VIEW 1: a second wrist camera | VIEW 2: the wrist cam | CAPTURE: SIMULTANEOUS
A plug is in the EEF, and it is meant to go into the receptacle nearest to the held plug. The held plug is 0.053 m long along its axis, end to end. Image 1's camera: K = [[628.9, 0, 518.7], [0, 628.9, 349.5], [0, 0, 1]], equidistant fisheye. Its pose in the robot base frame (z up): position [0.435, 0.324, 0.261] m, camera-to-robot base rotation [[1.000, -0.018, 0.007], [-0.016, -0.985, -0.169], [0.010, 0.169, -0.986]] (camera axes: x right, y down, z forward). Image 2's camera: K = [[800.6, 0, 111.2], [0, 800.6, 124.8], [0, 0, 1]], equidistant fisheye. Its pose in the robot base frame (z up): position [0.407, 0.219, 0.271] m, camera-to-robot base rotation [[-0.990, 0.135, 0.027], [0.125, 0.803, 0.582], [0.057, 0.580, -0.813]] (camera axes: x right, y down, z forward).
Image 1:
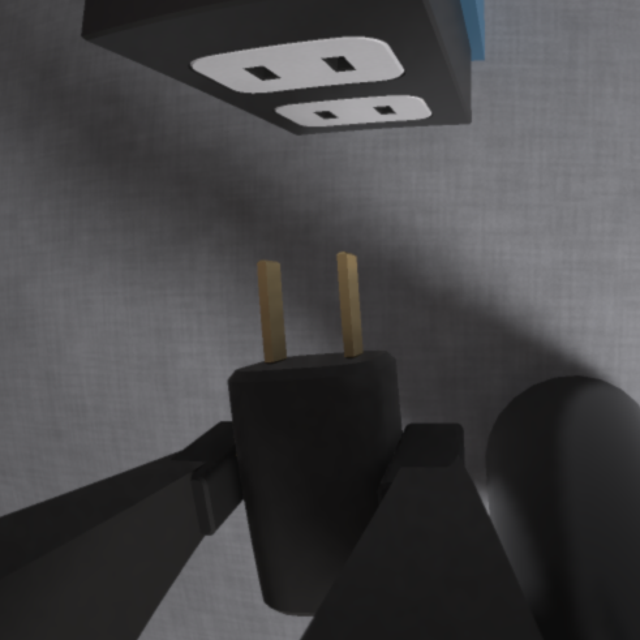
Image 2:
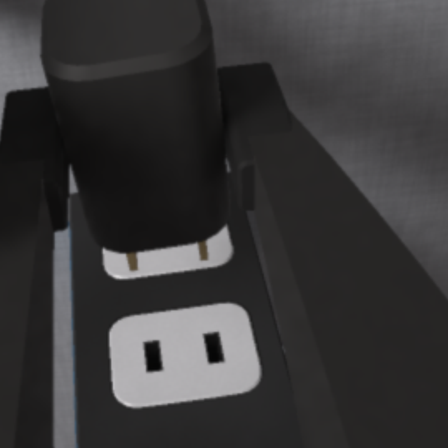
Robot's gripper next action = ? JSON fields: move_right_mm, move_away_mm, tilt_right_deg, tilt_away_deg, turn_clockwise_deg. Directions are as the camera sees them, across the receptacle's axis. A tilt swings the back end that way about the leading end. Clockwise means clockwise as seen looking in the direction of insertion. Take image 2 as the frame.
{"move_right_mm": 1.0, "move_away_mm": 0.0, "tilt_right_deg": 3, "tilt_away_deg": 5, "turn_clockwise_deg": -1}

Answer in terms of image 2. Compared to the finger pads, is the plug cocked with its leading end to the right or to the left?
right

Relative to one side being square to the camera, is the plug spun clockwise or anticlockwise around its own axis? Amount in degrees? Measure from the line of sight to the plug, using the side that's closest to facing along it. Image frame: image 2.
3° clockwise
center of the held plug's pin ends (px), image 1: (307, 257)
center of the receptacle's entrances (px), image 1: (300, 68)
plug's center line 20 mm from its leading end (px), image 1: (317, 387)
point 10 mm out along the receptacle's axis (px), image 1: (299, 130)
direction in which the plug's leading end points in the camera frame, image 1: [-0.07, -0.99, -0.09]
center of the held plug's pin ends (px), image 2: (168, 253)
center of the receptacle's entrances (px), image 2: (183, 352)
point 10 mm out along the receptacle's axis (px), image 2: (180, 321)
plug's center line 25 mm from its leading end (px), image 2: (149, 154)
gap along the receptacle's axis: 29.6 mm
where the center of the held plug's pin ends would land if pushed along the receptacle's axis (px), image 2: (178, 352)
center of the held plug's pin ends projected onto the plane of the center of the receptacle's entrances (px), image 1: (306, 68)
